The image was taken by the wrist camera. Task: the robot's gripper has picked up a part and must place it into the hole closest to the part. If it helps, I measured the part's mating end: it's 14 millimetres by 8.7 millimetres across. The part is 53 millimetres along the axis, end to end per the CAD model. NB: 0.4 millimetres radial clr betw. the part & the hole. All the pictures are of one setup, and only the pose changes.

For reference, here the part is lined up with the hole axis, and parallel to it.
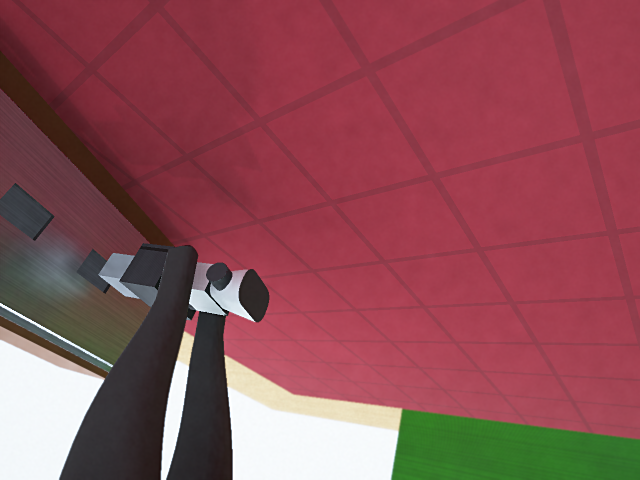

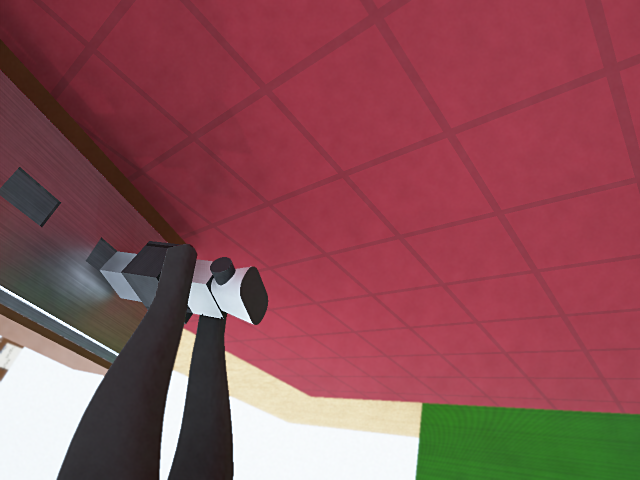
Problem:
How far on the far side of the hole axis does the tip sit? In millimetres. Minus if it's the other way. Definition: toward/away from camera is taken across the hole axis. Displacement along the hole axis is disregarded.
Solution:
2
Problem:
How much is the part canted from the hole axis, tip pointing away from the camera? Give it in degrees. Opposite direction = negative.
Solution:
-1
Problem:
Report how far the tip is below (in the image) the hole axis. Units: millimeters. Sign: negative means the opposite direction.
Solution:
4
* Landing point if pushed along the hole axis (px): (112, 274)

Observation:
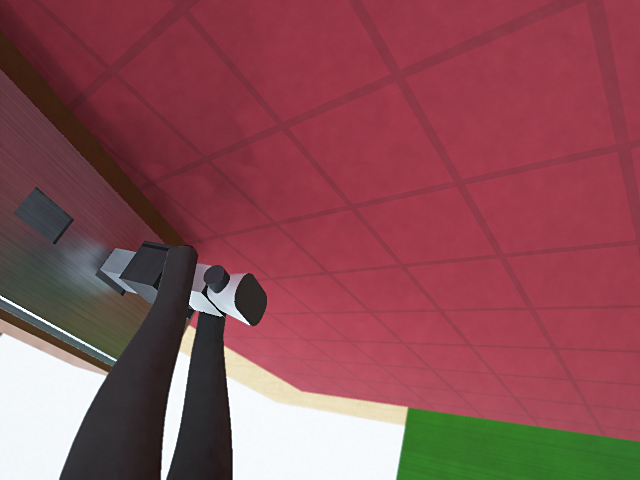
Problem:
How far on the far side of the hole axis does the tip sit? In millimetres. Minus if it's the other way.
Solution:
-1
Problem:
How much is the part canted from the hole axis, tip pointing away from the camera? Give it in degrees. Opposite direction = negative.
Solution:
1
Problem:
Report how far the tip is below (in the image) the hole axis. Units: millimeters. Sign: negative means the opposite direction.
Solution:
-2
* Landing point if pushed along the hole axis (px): (115, 268)

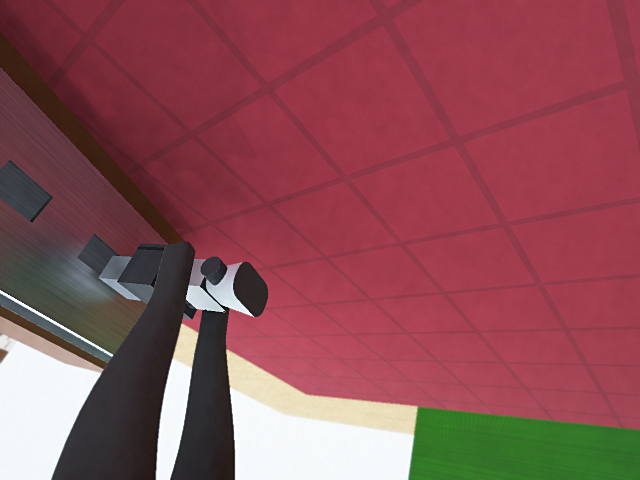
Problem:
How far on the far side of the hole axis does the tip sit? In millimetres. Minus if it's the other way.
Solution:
6
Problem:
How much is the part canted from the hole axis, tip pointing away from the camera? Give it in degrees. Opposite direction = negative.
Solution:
2
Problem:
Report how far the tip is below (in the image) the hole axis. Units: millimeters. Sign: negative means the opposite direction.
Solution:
6
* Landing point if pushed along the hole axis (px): (114, 277)

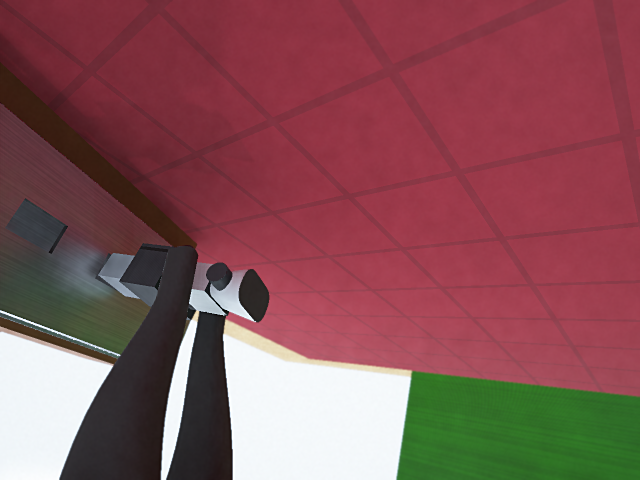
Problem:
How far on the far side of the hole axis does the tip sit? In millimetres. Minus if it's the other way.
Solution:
-2
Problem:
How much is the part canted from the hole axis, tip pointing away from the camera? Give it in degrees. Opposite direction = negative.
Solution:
0
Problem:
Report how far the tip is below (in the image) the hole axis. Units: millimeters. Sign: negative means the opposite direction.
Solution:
0
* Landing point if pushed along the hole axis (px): (113, 274)

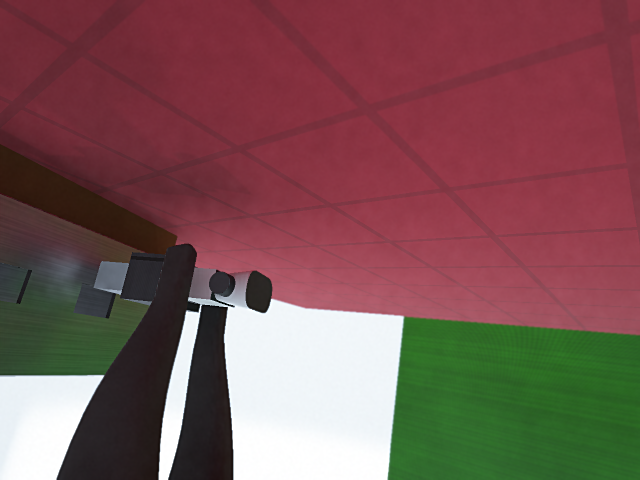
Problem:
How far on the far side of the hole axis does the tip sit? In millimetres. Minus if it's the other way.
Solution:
0
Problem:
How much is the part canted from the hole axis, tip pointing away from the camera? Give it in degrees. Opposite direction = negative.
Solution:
-2
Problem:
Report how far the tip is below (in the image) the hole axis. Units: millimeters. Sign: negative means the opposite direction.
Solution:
-8
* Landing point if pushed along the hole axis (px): (102, 277)

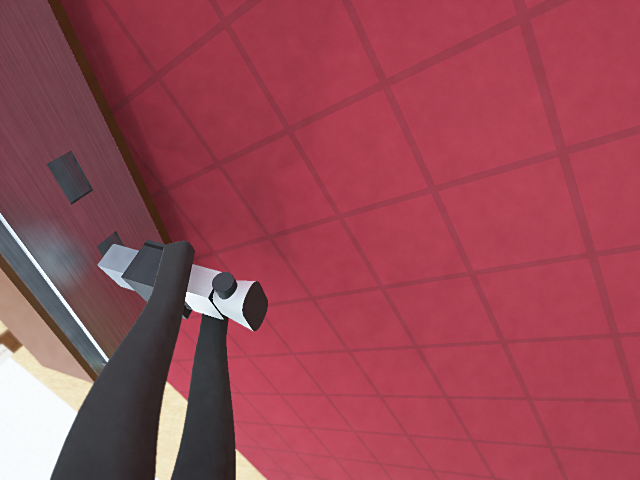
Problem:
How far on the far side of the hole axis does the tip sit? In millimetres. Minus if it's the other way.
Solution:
-9
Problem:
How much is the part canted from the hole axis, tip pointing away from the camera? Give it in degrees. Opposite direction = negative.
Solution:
-6
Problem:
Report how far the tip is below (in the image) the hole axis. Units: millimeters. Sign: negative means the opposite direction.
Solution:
4
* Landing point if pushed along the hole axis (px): (91, 260)

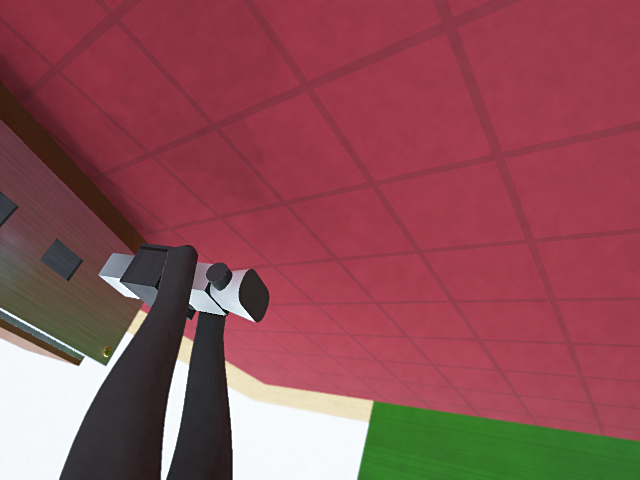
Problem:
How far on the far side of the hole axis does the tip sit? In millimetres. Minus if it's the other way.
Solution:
-1
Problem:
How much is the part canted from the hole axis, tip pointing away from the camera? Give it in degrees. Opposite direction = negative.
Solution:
2
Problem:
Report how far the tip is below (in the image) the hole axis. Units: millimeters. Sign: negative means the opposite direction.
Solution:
1
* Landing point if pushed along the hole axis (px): (58, 262)
